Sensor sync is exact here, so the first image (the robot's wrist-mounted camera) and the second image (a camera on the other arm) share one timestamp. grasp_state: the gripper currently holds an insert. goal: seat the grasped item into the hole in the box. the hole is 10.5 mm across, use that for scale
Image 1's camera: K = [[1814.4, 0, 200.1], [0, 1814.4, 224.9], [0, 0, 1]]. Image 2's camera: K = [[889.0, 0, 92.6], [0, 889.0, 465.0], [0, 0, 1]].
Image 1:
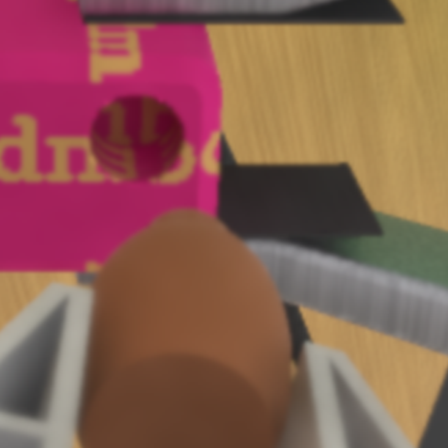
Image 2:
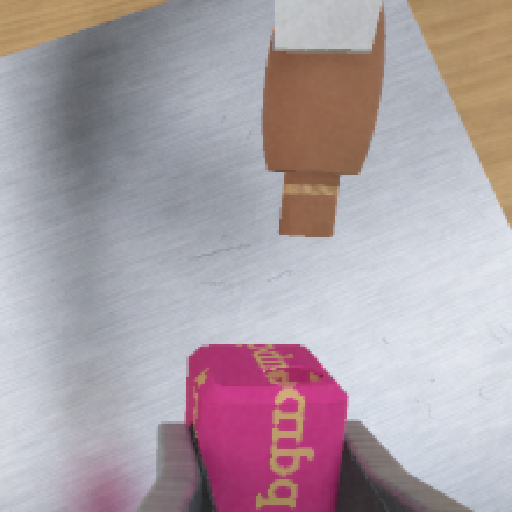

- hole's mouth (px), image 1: [136, 139]
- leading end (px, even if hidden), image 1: [186, 250]
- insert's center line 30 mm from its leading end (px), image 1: [180, 395]
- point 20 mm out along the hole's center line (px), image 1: [147, 219]
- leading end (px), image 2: [305, 235]
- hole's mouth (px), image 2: [292, 374]
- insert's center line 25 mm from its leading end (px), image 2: [323, 77]
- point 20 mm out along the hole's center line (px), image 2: [301, 265]
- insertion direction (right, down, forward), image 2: [0.01, 0.92, 0.39]
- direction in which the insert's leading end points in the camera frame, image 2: [-0.05, 0.96, 0.29]
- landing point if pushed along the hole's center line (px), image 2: [293, 379]
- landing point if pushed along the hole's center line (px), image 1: [167, 145]
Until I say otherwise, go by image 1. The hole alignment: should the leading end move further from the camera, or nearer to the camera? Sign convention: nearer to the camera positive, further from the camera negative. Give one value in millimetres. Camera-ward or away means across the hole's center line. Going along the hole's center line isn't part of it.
1.2
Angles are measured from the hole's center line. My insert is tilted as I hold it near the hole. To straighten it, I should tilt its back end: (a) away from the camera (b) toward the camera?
a
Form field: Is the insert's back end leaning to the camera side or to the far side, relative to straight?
The back end leans 4° to the camera side.
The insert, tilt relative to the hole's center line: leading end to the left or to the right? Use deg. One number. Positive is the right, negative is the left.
5
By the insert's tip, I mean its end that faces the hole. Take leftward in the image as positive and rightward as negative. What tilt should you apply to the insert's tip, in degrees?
5°
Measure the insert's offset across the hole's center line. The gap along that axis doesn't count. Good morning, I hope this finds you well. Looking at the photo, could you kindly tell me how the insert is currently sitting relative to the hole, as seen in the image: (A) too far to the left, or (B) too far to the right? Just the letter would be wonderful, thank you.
B
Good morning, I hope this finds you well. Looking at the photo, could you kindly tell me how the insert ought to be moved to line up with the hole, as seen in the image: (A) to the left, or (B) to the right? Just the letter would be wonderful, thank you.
A
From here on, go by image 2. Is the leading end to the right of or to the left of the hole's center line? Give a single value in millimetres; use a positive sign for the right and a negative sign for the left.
0.2
